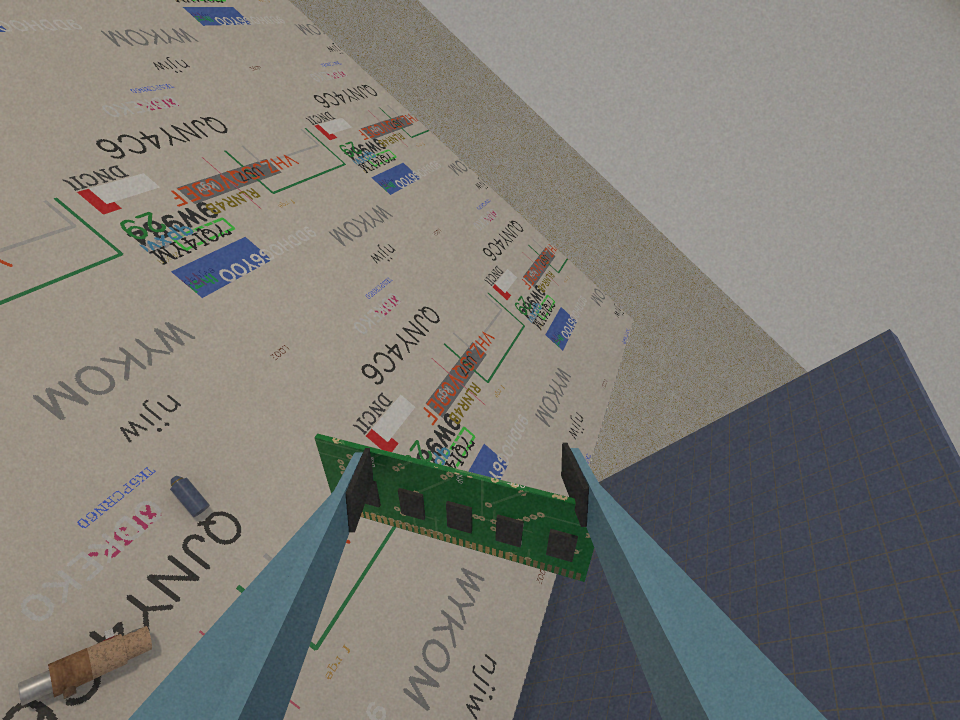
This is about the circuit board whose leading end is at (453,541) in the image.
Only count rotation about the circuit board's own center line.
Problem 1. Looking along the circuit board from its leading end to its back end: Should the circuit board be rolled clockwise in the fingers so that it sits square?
Yes
